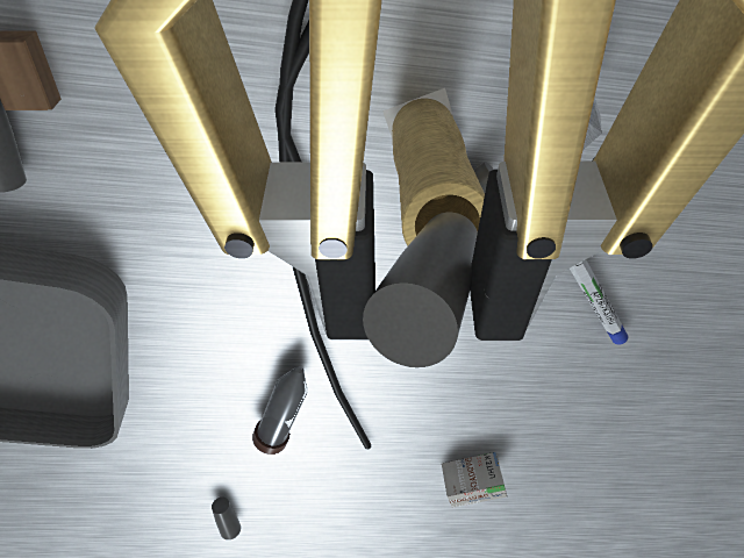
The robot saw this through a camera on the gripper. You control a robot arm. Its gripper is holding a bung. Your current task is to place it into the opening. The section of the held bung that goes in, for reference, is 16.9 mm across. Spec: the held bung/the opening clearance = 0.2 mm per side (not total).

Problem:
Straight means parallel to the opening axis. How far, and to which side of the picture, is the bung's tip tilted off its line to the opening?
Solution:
14.8° to the right
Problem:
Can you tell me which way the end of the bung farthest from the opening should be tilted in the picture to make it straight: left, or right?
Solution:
Right
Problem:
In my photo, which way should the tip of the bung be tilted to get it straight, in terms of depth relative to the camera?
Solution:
Toward the camera
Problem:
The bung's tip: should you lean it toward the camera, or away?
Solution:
toward
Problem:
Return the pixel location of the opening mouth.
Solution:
(447, 225)
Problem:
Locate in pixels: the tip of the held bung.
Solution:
(450, 238)
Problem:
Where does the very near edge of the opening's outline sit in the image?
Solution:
(439, 196)
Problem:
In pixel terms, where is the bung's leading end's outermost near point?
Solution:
(444, 212)
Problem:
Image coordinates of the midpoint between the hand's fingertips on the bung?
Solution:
(423, 307)
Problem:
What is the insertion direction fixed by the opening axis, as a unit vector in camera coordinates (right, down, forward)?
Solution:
[0.02, -0.48, 0.88]
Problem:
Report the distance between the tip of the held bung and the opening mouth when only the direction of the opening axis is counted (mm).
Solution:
8.4 mm
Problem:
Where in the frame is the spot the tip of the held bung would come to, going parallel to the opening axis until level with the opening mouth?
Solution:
(447, 225)
